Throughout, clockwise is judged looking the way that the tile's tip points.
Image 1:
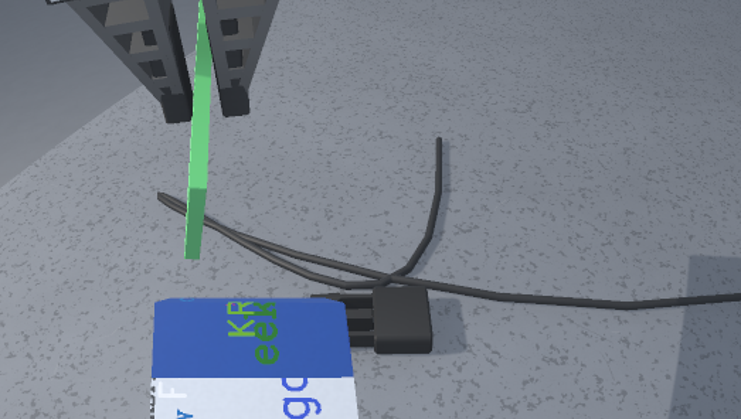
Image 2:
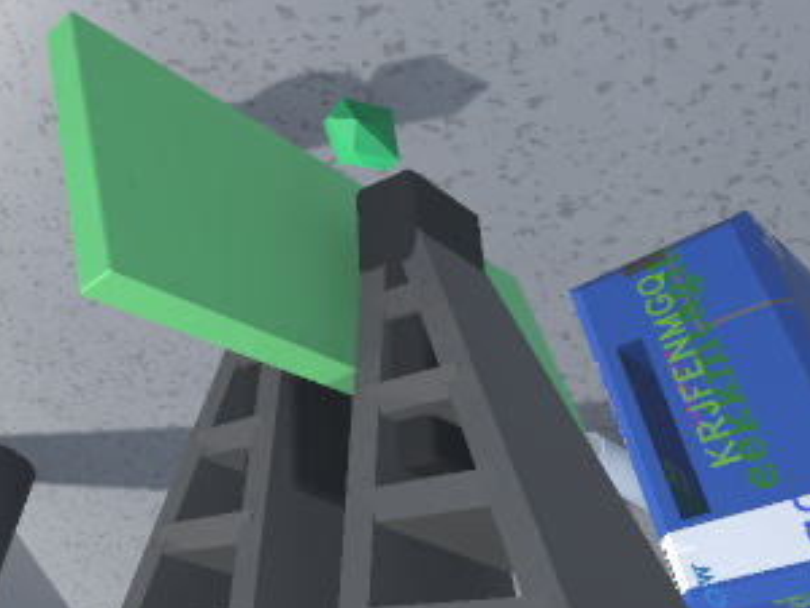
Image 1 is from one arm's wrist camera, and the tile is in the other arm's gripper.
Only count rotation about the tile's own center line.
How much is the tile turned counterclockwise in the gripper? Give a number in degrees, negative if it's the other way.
12
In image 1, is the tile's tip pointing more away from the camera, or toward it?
Toward
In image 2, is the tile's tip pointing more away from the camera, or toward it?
Away
